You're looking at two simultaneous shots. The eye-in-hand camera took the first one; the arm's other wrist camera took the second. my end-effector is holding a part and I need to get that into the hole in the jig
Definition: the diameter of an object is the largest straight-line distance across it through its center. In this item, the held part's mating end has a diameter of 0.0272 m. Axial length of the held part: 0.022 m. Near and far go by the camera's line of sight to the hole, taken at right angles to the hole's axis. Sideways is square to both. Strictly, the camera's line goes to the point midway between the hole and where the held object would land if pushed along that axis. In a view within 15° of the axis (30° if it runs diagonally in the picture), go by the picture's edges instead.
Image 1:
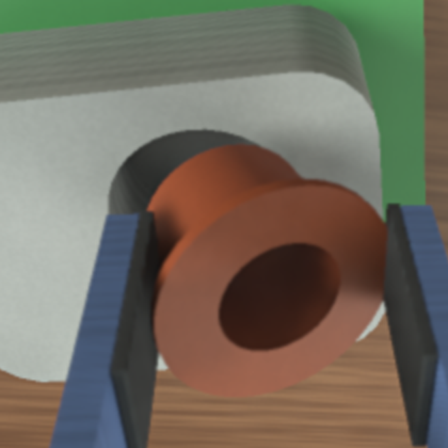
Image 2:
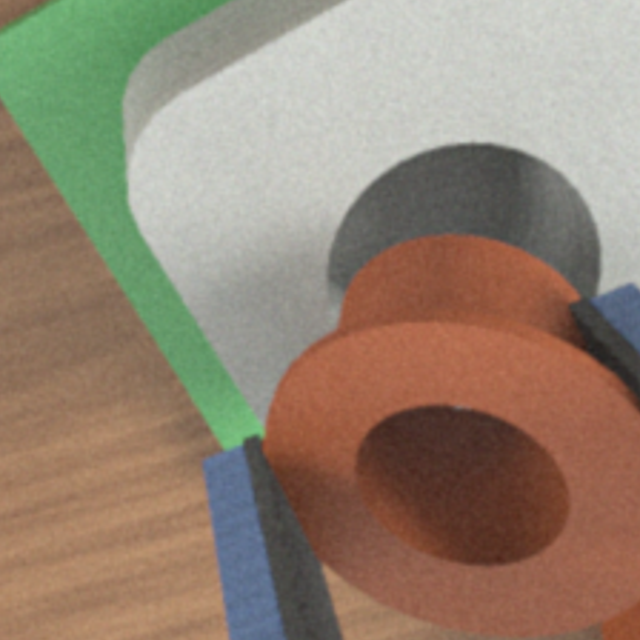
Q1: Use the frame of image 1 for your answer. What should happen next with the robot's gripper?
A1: Tilt the part's tail end 22 deg left and 3 deg away from the camera, pivoting on its leading end. Shift the part 3.5 mm left and 3.7 mm away from the camera. Then guide it straight in.
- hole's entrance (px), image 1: (206, 213)
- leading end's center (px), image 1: (227, 220)
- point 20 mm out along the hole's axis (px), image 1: (200, 290)
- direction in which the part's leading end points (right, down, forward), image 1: [-0.46, -0.55, 0.70]
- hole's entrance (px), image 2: (464, 273)
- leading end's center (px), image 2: (463, 339)
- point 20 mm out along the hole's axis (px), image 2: (535, 366)
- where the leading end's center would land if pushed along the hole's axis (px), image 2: (443, 309)
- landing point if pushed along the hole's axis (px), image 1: (228, 196)

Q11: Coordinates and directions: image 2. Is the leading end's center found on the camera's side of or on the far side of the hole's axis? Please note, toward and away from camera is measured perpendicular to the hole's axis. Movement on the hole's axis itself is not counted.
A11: far side

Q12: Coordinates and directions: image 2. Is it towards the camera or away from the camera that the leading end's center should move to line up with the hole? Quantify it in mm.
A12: towards, 2.5 mm
